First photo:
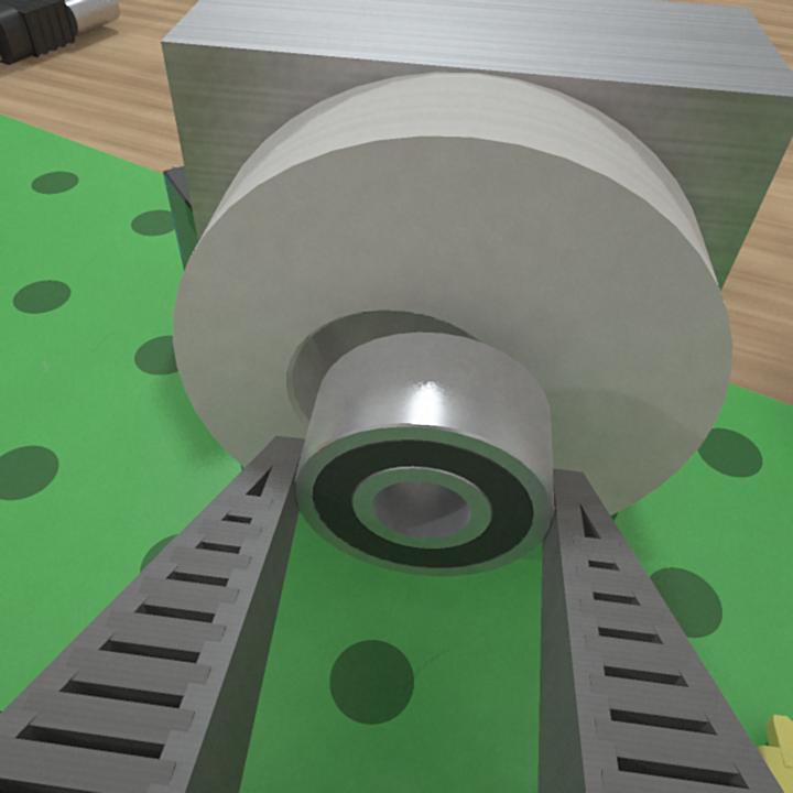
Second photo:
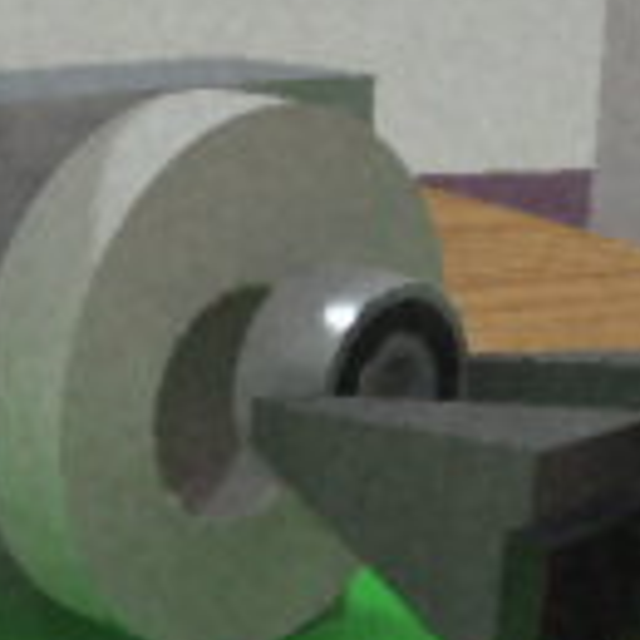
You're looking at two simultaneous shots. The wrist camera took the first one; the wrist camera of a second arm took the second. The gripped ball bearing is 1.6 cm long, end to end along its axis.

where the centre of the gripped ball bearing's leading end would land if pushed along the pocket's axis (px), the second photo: (269, 362)
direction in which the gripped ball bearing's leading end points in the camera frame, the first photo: [0.12, -0.72, 0.68]
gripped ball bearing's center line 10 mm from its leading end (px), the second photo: (364, 388)
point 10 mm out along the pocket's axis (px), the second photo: (290, 419)
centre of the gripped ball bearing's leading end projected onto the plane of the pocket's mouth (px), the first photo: (436, 377)
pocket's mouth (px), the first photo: (397, 399)
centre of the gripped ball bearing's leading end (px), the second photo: (313, 373)
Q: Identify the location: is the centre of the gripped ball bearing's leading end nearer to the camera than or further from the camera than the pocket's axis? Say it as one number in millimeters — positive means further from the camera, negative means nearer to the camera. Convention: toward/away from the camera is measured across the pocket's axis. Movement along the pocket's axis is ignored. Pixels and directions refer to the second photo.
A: 3.6
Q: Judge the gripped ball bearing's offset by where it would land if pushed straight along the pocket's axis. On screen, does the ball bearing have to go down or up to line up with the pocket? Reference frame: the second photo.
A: Down
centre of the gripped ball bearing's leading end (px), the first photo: (431, 420)
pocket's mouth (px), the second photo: (241, 405)
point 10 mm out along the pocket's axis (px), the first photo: (390, 445)
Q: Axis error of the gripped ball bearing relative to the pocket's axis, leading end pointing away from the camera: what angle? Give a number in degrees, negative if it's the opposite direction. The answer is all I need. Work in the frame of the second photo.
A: 0
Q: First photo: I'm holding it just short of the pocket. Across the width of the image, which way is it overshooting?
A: To the right.
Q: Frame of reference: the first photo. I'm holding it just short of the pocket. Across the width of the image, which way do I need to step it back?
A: To the left.
